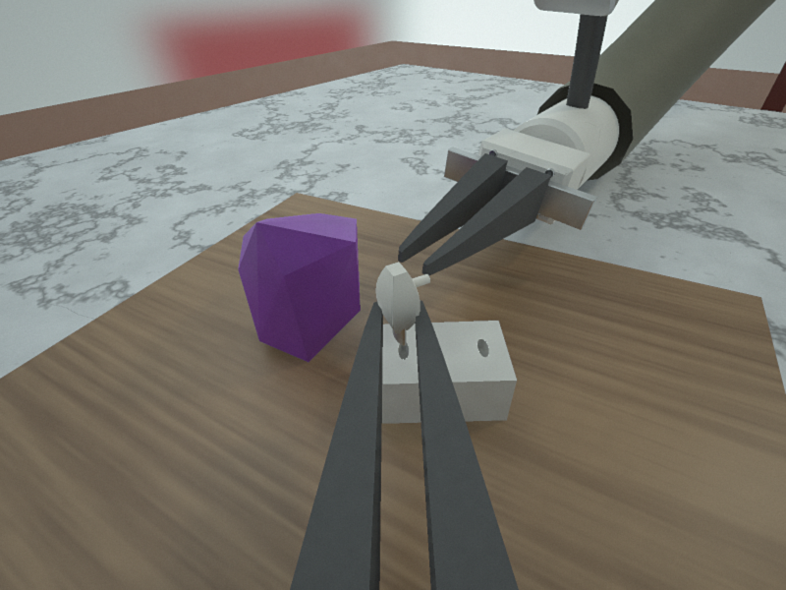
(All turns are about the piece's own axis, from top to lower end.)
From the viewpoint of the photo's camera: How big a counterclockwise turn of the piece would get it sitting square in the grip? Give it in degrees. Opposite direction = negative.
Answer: -25

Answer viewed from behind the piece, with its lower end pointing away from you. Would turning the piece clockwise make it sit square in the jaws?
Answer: yes

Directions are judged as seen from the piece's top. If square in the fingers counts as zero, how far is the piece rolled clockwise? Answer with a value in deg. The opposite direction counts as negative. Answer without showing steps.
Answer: -25
